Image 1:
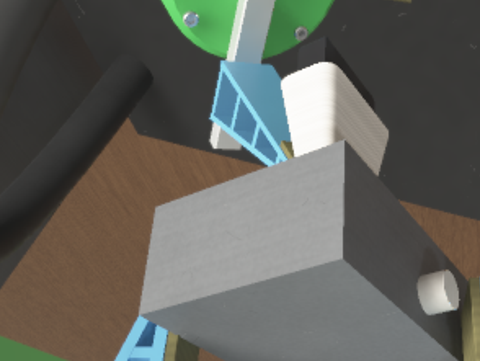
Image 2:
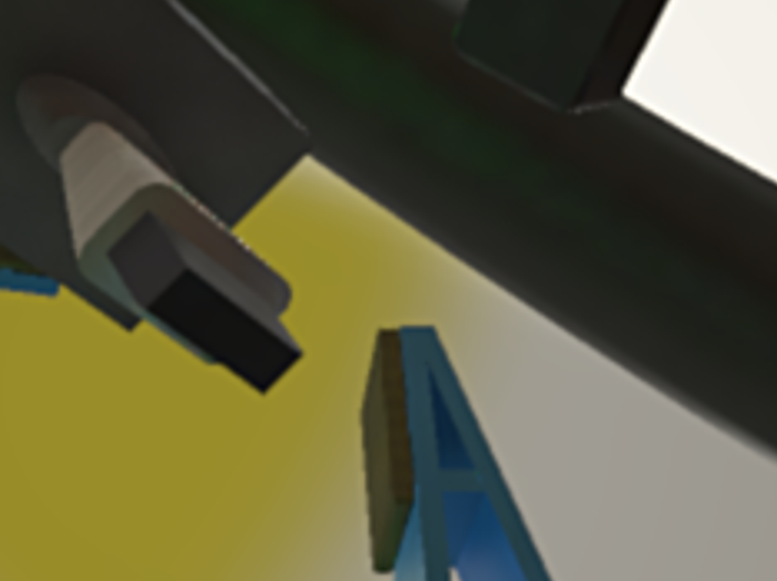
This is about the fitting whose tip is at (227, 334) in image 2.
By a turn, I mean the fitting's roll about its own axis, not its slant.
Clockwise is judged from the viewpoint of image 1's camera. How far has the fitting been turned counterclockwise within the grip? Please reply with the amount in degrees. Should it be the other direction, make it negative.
28
